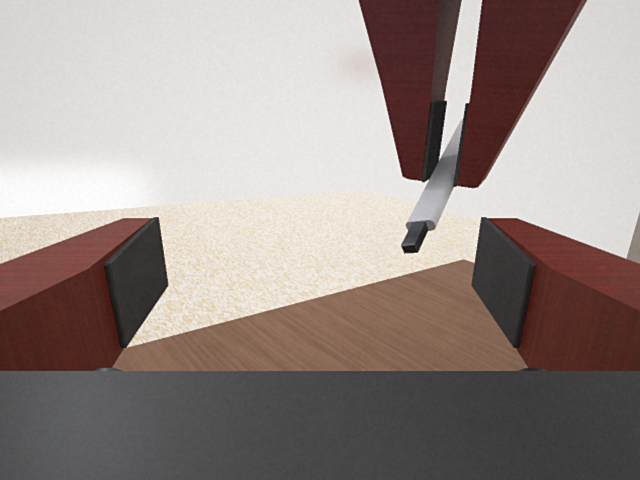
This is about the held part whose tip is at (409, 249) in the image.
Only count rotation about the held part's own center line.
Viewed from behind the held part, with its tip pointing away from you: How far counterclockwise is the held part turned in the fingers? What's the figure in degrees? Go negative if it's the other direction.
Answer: -19
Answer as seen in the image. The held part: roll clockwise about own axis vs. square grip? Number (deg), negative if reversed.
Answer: -19
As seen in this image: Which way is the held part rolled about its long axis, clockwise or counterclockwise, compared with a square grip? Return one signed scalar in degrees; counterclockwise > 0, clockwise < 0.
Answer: 19
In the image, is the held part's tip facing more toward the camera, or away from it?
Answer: toward
